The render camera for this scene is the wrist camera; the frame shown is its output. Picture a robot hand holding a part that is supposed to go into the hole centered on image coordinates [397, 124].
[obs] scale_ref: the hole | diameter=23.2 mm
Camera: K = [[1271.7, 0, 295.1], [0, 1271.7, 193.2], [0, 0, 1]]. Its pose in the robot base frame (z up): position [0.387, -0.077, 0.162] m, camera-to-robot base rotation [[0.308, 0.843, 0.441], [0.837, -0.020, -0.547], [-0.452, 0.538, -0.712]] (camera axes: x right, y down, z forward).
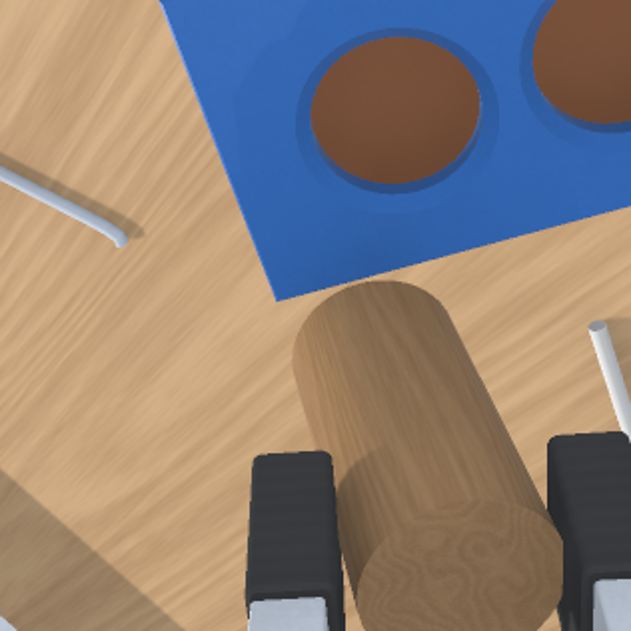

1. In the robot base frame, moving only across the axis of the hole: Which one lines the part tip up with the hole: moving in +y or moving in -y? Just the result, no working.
+y
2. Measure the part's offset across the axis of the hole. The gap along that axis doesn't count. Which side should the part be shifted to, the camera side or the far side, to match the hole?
The camera side, 28.1 mm.
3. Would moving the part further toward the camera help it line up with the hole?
Yes
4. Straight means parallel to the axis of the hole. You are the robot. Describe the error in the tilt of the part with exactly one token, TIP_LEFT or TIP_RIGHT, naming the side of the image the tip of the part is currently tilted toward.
TIP_LEFT
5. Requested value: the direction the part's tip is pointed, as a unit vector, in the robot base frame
[-0.02, -0.60, -0.80]
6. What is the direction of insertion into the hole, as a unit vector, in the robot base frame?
[0.00, -0.47, -0.88]
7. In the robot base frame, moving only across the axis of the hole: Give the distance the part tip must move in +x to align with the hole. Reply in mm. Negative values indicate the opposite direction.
-26.4
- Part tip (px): (374, 353)
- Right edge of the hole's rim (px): (484, 114)
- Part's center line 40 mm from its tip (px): (451, 554)
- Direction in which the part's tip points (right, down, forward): [-0.15, -0.43, 0.89]
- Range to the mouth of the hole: 17.0 cm
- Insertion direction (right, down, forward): [0.01, -0.47, 0.89]
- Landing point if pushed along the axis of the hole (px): (370, 305)
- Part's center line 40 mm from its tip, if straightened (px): (392, 567)
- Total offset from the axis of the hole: 28.8 mm
